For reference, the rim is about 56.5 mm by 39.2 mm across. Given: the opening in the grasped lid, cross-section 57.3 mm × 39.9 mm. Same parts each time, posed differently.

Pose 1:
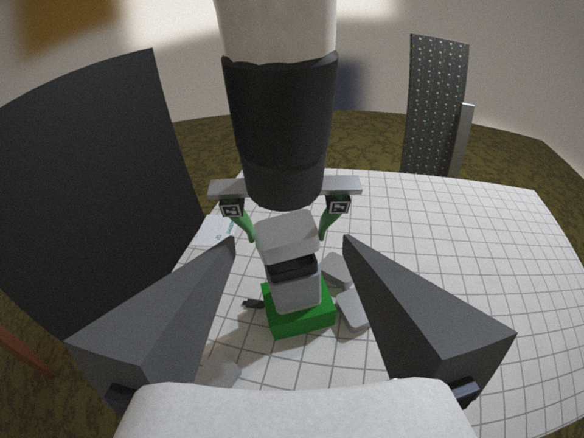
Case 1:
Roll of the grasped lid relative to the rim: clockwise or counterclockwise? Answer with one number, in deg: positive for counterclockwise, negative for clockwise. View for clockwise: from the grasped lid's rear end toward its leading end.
-3
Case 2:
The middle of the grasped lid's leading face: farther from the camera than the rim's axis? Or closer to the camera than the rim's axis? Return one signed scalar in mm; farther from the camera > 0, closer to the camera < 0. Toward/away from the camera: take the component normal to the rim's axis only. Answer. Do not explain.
-2.7
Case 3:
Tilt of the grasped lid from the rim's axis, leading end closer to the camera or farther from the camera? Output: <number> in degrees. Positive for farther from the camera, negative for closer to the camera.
1
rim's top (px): (290, 257)
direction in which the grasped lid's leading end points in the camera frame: [0.18, 0.73, 0.66]

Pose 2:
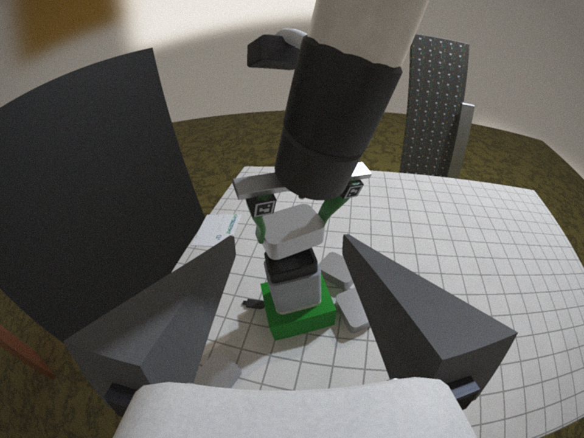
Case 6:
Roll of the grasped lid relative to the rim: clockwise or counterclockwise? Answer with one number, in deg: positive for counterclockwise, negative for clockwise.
12
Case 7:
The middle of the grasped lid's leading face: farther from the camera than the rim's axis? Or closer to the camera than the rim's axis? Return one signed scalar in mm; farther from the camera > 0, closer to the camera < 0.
1.6
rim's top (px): (290, 257)
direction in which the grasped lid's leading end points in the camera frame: [0.01, 0.77, 0.64]

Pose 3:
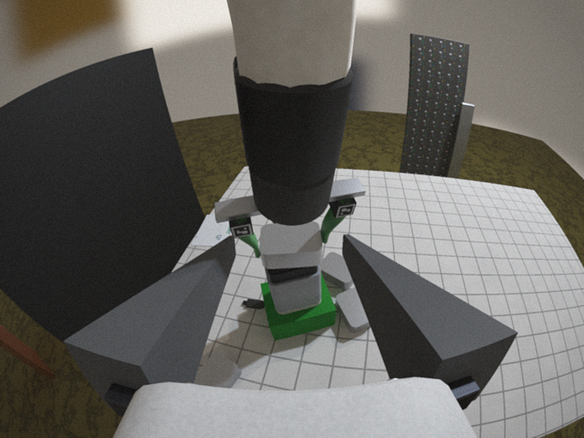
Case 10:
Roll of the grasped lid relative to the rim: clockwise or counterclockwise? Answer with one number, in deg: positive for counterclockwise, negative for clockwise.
-11
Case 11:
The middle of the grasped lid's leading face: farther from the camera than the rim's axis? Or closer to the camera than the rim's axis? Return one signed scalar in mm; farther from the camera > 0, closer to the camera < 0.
-6.8
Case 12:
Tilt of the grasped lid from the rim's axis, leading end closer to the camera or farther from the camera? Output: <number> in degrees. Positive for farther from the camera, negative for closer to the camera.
0
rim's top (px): (290, 257)
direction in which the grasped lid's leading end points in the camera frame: [0.05, 0.77, 0.64]

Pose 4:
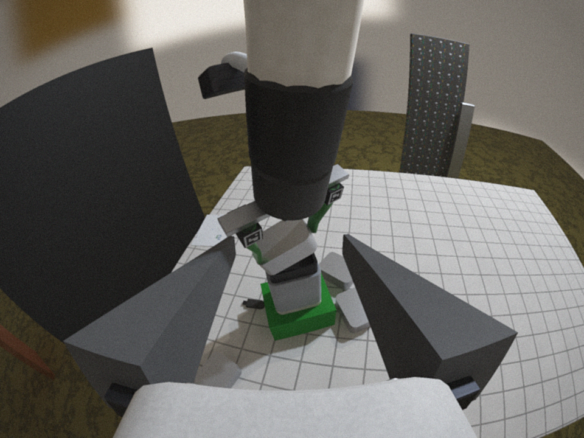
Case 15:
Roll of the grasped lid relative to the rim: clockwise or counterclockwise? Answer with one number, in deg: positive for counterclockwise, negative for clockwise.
2
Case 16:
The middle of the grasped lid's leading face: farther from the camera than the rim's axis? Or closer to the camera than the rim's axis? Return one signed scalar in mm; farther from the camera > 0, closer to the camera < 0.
0.0
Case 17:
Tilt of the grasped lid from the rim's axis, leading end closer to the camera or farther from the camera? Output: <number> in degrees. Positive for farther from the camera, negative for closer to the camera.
3
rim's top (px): (290, 257)
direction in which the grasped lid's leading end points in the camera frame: [0.45, 0.62, 0.65]

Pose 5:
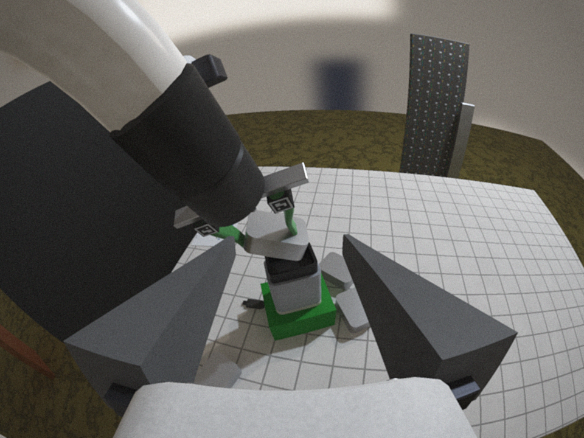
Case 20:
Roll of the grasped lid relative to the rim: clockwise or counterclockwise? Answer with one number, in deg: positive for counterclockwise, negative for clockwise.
-10
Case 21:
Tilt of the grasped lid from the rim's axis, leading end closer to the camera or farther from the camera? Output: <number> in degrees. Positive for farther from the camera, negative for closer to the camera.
-1
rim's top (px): (290, 257)
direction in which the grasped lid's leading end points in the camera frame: [-0.26, 0.78, 0.57]

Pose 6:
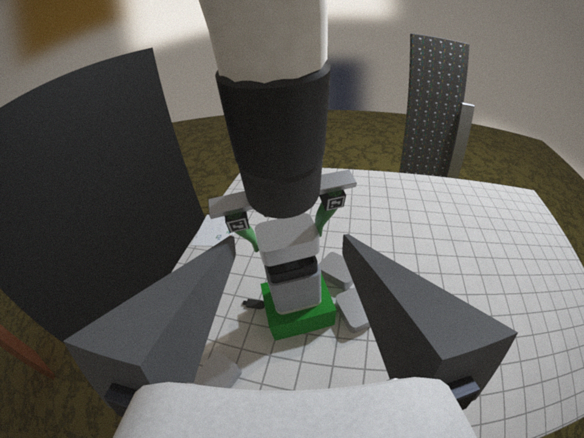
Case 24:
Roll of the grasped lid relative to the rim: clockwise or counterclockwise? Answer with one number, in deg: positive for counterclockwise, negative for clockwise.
0
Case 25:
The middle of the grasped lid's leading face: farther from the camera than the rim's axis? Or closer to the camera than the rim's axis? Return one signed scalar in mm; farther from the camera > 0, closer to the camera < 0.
0.0
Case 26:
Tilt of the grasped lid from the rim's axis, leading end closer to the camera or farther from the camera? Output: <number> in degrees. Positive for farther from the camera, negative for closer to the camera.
0
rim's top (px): (290, 257)
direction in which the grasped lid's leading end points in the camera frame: [0.10, 0.76, 0.64]

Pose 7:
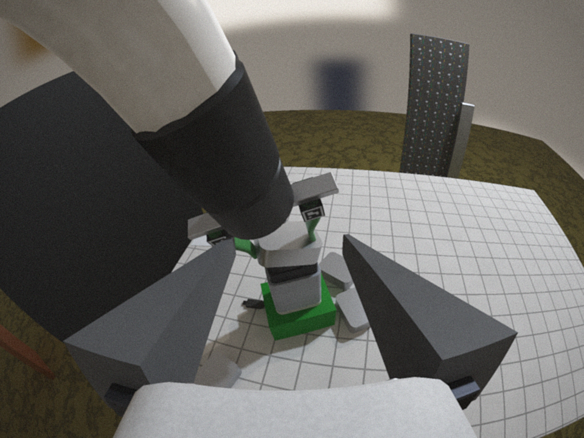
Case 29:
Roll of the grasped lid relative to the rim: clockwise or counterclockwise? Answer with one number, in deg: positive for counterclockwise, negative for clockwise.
1
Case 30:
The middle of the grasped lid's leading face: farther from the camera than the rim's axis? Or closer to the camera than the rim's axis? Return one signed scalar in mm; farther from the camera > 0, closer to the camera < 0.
-11.4
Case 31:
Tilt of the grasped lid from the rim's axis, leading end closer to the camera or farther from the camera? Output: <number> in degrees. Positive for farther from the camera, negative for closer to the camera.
-5
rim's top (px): (290, 257)
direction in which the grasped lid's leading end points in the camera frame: [-0.15, 0.83, 0.54]
